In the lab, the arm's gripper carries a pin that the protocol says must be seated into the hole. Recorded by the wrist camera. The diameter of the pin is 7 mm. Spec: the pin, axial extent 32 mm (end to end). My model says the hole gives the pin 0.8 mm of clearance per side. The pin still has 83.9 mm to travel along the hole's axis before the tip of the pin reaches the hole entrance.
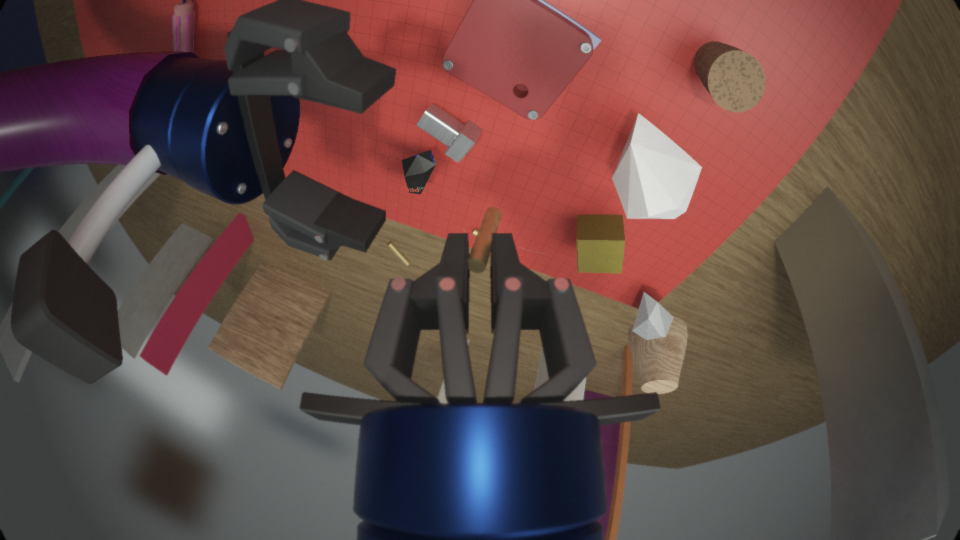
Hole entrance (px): (520, 91)
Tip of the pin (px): (493, 213)
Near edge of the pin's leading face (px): (496, 207)
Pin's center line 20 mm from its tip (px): (483, 243)
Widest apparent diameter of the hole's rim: 15 px
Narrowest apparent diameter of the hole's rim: 13 px
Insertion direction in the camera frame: [0.23, -0.75, 0.62]
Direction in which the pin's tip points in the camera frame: [0.22, -0.68, 0.70]
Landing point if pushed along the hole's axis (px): (522, 126)
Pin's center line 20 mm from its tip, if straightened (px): (482, 247)

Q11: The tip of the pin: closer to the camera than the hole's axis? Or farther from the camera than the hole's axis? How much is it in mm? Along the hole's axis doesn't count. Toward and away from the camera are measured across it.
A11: 22 mm farther

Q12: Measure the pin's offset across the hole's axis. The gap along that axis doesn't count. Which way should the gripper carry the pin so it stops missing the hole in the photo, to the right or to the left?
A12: It should carry it to the left.

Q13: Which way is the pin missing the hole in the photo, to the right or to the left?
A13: It's missing it to the right.

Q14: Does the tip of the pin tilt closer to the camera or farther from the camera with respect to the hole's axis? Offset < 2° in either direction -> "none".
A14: Farther

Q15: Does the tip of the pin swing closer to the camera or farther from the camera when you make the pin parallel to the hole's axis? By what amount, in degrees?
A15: 6.2° closer
